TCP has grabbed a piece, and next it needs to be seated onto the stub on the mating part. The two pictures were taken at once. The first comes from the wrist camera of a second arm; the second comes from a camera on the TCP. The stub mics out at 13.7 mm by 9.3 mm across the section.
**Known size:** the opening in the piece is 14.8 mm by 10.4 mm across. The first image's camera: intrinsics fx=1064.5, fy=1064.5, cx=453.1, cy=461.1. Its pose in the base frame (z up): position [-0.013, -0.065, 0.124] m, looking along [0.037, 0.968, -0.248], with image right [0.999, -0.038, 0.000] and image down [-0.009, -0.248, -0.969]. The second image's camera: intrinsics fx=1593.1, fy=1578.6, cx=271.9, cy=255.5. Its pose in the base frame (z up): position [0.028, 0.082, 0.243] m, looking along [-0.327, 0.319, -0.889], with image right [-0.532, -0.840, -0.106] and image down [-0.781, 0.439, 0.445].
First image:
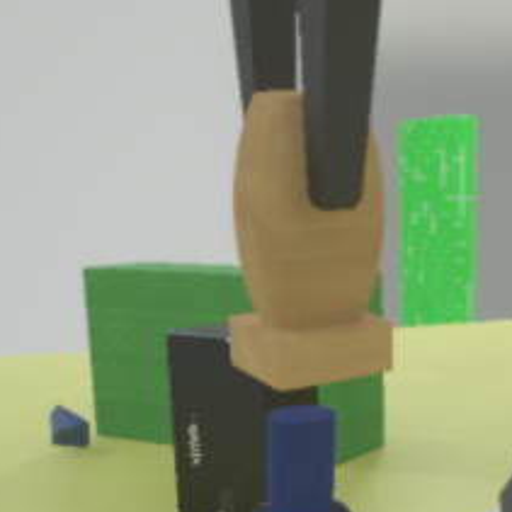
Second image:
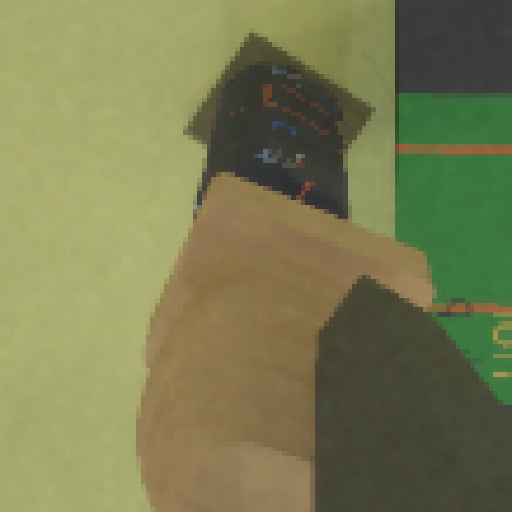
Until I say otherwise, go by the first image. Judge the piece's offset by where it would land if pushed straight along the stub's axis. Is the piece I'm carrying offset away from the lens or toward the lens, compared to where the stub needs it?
It's offset toward the lens.
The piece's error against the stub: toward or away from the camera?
Toward
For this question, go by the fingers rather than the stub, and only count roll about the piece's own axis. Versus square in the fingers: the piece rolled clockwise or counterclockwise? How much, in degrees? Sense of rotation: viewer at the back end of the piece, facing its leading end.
9.7 deg counterclockwise
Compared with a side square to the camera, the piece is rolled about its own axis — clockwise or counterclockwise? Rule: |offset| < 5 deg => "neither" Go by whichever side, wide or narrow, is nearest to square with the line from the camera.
counterclockwise
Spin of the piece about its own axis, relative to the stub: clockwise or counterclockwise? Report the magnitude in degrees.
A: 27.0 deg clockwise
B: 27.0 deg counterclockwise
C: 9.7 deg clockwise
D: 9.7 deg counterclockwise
D
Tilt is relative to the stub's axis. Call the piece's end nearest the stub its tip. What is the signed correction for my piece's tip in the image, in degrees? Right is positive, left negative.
-2.0°
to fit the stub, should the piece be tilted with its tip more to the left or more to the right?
left
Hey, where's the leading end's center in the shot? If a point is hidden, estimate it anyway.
(312, 367)
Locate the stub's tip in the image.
(302, 414)
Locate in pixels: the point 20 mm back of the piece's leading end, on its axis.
(310, 263)
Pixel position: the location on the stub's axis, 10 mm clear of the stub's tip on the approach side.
(303, 366)
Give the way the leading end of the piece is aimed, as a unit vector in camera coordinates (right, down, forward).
[-0.03, 0.93, 0.38]
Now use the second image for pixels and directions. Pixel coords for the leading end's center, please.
(286, 292)
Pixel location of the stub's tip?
(267, 290)
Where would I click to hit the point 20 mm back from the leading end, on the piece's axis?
(287, 371)
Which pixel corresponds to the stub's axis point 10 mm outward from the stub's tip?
(264, 321)
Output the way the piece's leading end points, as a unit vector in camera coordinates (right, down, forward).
[0.01, -0.36, 0.93]
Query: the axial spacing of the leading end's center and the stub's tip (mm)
11.2
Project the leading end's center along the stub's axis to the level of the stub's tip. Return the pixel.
(288, 259)
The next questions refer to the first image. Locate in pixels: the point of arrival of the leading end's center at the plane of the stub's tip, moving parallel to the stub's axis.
(311, 421)
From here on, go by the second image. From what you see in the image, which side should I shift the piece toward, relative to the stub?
The left
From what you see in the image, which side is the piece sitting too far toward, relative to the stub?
The right
